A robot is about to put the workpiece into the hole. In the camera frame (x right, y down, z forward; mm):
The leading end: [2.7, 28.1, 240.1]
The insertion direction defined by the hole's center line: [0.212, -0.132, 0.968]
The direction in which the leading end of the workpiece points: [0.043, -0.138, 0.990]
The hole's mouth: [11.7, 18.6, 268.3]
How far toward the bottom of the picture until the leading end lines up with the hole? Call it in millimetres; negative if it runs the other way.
-6
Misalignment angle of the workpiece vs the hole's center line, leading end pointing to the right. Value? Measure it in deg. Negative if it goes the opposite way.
-10
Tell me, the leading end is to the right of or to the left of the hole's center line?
left
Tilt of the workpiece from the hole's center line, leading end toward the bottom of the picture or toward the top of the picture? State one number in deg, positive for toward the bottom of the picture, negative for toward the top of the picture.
0
